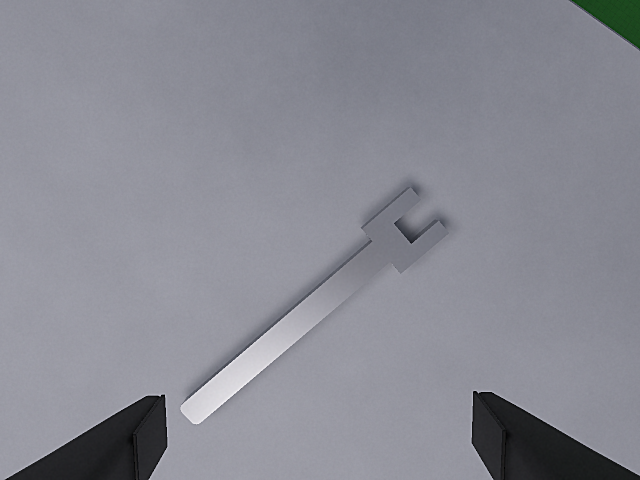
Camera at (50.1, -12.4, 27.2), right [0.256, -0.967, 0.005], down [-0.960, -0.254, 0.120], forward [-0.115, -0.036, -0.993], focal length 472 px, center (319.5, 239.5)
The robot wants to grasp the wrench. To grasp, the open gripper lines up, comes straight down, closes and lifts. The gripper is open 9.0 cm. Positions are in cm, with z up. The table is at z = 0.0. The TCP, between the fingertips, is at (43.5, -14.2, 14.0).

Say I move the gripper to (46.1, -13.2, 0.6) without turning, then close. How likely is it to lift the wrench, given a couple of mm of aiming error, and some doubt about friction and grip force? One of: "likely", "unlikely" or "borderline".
unlikely

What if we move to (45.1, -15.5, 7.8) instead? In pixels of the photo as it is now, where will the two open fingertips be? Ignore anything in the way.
(251, 319) and (464, 317)

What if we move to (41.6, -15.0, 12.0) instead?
(196, 445) and (459, 442)
